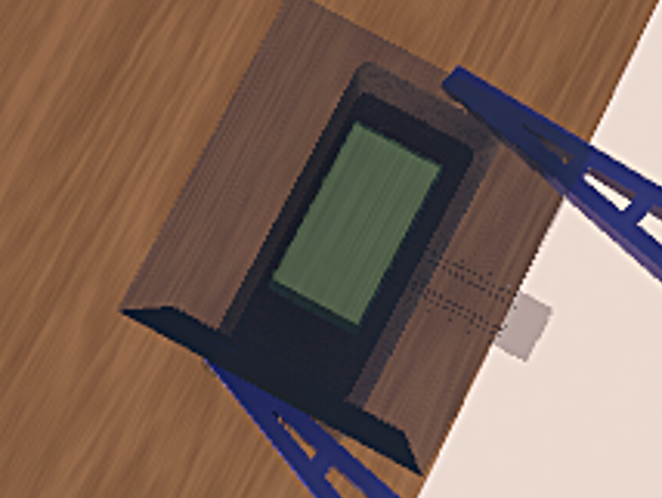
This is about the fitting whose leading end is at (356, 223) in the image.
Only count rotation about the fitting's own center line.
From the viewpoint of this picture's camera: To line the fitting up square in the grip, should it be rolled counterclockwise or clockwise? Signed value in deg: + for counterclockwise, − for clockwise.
-13
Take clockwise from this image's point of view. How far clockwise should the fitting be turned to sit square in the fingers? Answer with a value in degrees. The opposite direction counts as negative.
13
